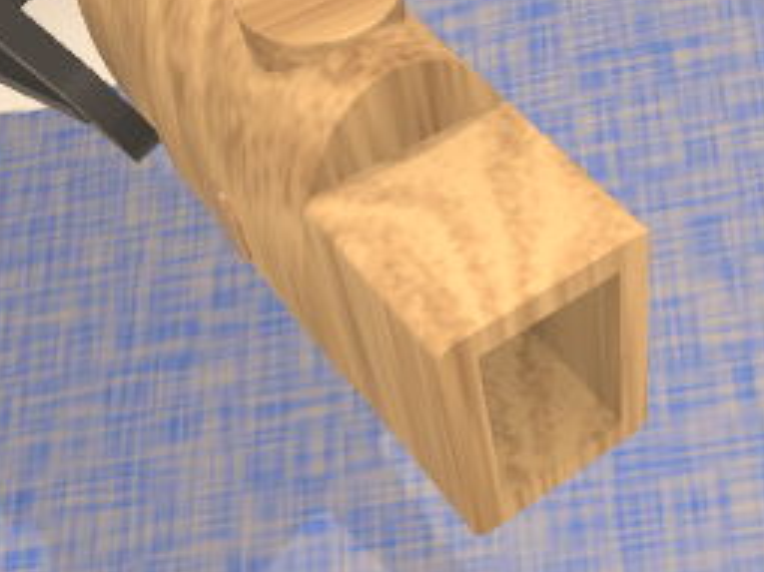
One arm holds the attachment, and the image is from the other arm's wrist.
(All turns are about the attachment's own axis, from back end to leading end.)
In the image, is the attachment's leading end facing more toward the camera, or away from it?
Toward
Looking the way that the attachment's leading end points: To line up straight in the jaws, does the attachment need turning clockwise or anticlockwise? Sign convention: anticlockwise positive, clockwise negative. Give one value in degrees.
-17
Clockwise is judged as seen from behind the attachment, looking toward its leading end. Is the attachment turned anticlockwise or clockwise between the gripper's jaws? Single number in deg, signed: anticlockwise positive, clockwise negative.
+17
